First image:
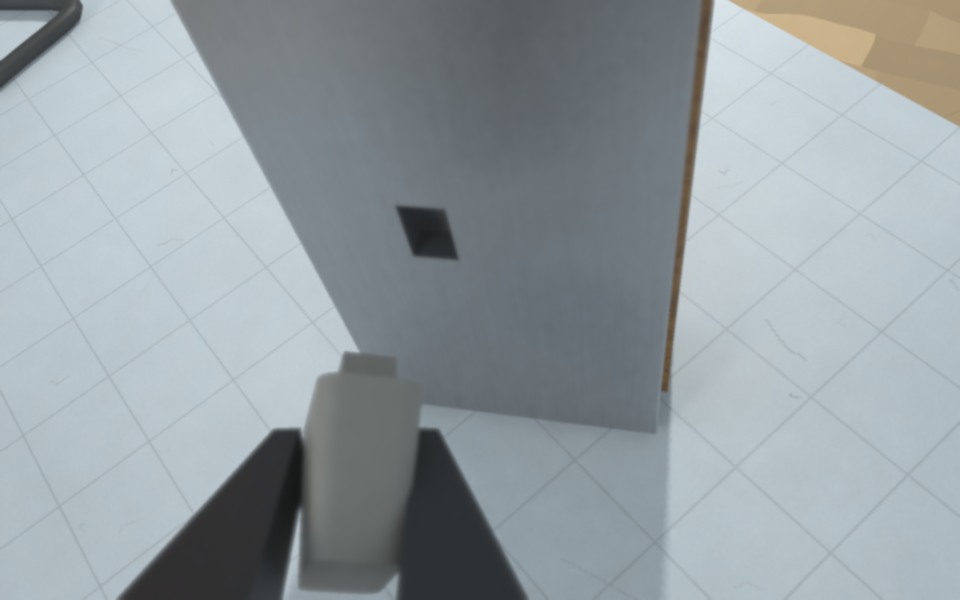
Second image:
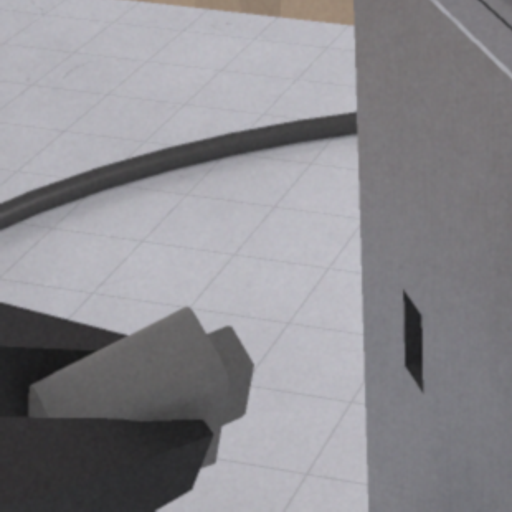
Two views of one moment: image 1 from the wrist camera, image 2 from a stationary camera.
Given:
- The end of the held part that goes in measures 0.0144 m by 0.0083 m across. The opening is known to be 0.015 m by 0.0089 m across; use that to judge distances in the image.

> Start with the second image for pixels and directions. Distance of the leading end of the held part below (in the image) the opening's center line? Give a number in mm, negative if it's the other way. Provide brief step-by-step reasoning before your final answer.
Tip at [238, 370], opening at [413, 341]
Gap along the axis ≈ 28.0 mm
Pushed straight in, it lands at [404, 329]
Its miss has a component of 13.6 px up in the image
Scale that way ≈ 6.18 px/mm
Offset = 13.6 / 6.18 = 2.2 mm
Answer: -2.2
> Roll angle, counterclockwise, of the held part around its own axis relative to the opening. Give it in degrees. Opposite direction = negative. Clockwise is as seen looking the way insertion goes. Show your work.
Across its tip, its midline runs from [227, 351] to [250, 389]
Matched to the opening, that would run from [227, 358] to [250, 382]
So it's rolled about 24° clockwise
Answer: -24
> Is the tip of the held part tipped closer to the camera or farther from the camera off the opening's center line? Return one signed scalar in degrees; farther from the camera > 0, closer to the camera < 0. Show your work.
Tip at [238, 370]
10 mm back along its center line: [180, 394]
If it were straight, that would be at [176, 385]
The difference has a component of 1.4 px closer to the camera
At about 1.03 px/mm, that's 1.4 / 1.03 = 1.4 mm
Its back end leans asin(1.4 / 10) = 8° that way, so its tip points farther from the camera
Answer: 8
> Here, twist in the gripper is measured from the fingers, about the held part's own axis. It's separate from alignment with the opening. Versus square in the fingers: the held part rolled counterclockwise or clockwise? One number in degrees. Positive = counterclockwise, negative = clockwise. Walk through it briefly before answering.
Across its tip, its midline runs from [227, 351] to [250, 389]
Square in the fingers, that would run from [227, 355] to [250, 384]
So it's rolled about 16° clockwise
Answer: -16
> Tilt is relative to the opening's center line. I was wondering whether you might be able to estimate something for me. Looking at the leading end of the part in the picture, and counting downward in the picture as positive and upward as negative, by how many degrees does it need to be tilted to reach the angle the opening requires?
+9°
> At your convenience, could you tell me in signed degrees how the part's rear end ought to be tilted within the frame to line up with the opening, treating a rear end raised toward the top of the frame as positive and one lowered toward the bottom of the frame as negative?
+9°
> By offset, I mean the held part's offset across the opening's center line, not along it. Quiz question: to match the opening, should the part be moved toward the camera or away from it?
Toward it
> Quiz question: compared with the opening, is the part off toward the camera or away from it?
Away from it
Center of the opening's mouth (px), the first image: [428, 233]
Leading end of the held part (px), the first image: [363, 372]
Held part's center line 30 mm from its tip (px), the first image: [348, 565]
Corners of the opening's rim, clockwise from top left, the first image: [394, 205], [445, 208], [459, 260], [412, 256]
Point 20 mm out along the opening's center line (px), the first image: [400, 331]
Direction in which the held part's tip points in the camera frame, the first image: [0.00, -0.86, 0.50]
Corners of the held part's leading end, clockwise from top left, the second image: [231, 326], [254, 364], [245, 413], [224, 375]
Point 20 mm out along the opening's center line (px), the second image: [295, 370]
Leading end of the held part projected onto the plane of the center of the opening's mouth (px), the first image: [406, 232]
